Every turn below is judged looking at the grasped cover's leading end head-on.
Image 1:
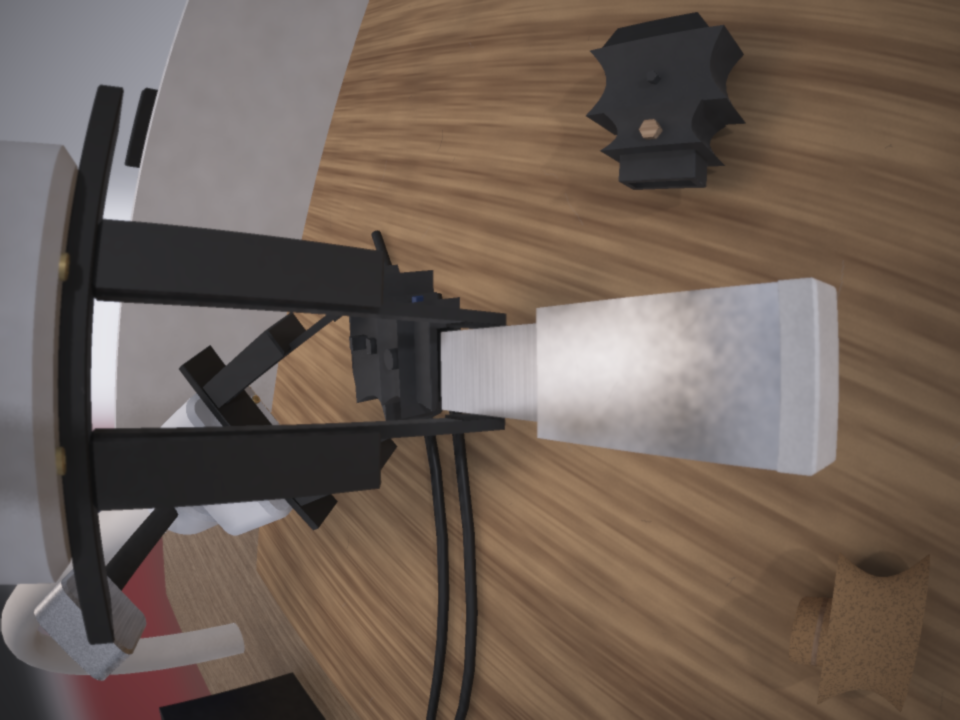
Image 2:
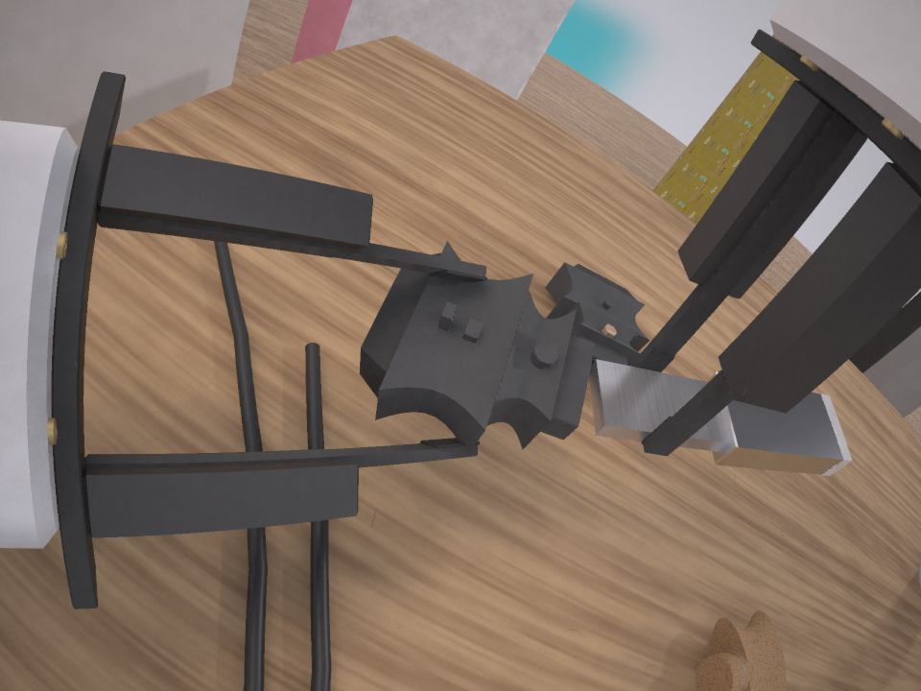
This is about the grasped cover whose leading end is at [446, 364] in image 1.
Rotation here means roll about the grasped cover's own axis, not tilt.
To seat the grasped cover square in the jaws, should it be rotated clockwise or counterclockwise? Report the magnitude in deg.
counterclockwise, 30°

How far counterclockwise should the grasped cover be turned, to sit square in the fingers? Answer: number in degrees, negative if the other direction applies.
30

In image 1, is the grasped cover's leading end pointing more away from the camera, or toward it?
toward
